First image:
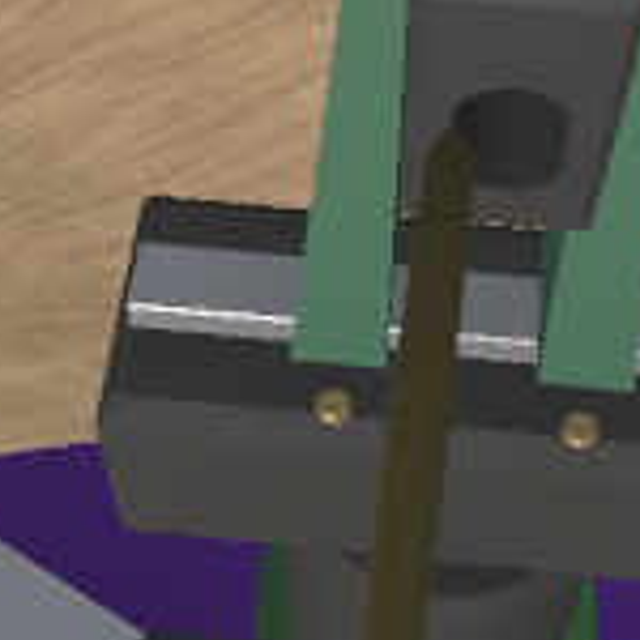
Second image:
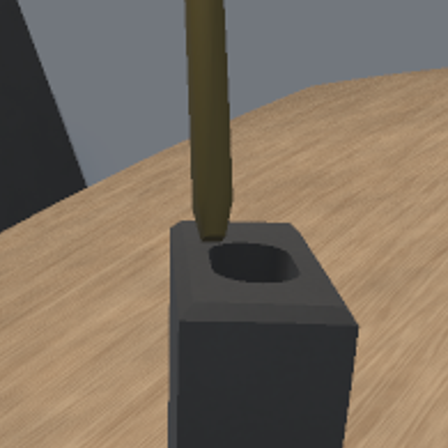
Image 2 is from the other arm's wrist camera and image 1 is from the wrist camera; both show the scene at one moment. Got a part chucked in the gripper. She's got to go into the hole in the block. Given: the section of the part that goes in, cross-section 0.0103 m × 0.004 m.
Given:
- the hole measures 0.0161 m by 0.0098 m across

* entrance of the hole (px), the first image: (508, 142)
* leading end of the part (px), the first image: (452, 159)
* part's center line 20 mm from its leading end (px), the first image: (432, 319)
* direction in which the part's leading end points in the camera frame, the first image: [0.13, -0.61, 0.78]
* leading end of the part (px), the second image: (213, 239)
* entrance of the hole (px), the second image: (252, 261)
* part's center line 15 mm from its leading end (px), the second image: (208, 114)
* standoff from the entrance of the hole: 2.4 mm
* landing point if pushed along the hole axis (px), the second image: (212, 259)
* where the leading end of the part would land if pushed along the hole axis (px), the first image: (454, 134)
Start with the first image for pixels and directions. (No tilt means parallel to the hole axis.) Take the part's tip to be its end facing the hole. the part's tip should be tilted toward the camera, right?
yes
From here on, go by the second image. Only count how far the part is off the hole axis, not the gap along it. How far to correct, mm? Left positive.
-4.6 mm
